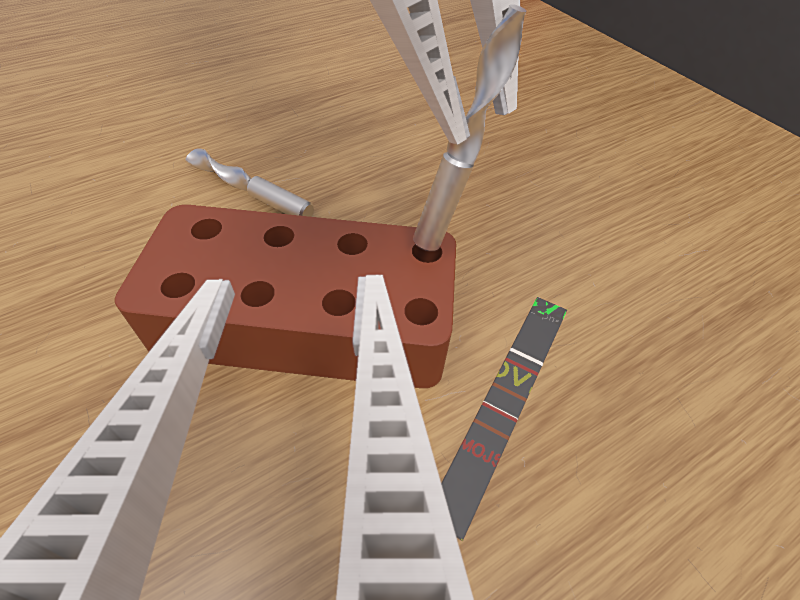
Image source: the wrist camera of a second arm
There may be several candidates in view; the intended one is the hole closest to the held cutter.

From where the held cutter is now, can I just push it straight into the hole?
Not yet. Tilt the held cutter's back end 13° left and 12° towards the camera, pivoting on its bottom. Shift the held cutter 1 mm right and 1 mm away from the camera. Then guide it straight in.
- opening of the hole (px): (427, 251)
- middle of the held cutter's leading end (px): (425, 243)
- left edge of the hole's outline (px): (411, 249)
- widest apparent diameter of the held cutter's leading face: 23 px
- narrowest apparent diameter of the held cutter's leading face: 12 px
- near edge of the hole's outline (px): (425, 262)
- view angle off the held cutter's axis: 58°
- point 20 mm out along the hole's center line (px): (431, 217)
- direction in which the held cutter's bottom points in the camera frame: [-0.27, 0.72, 0.64]
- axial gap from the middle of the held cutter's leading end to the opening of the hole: 5 mm
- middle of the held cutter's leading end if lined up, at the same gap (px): (428, 243)
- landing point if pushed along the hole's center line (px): (424, 252)
